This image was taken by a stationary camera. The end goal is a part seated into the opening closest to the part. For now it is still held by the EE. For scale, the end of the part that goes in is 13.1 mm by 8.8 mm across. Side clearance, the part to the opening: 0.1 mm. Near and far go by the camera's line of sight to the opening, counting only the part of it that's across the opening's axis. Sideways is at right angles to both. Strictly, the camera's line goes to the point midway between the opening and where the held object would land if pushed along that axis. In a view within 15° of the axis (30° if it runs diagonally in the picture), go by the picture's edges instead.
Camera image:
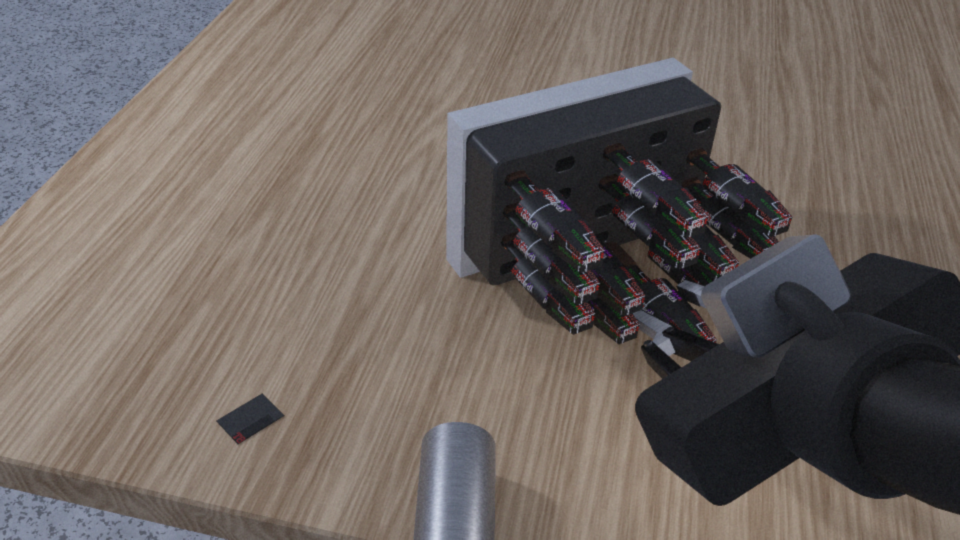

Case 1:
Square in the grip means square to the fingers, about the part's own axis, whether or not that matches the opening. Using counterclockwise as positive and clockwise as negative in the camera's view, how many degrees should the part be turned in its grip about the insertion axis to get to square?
+16°
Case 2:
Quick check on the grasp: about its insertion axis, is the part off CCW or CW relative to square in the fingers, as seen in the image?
CW
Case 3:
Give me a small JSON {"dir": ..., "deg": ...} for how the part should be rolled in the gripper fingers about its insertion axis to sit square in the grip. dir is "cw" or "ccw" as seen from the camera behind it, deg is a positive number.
{"dir": "ccw", "deg": 16}
